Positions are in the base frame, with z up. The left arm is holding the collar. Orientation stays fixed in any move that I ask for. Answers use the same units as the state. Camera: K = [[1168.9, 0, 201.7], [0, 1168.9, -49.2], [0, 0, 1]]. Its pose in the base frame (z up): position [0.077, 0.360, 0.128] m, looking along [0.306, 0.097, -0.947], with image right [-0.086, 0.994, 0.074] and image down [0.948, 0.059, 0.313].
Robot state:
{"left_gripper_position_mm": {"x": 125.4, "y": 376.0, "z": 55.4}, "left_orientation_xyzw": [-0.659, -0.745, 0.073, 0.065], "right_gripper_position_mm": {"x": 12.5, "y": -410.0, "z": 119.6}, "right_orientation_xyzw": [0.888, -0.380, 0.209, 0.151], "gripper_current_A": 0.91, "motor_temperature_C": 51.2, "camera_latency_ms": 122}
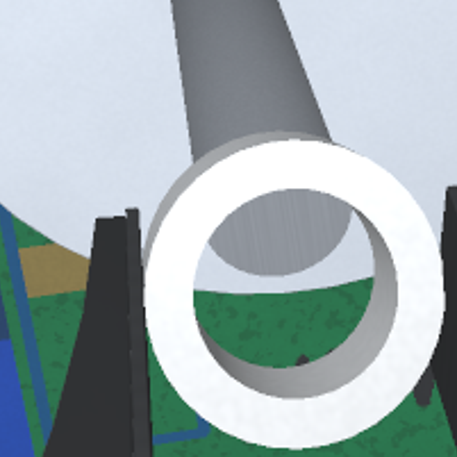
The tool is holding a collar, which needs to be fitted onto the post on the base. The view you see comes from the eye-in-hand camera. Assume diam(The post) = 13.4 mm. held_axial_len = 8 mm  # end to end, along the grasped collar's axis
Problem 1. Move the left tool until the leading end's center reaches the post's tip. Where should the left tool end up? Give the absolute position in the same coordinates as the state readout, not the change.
{"x": 127.0, "y": 377.4, "z": 43.6}
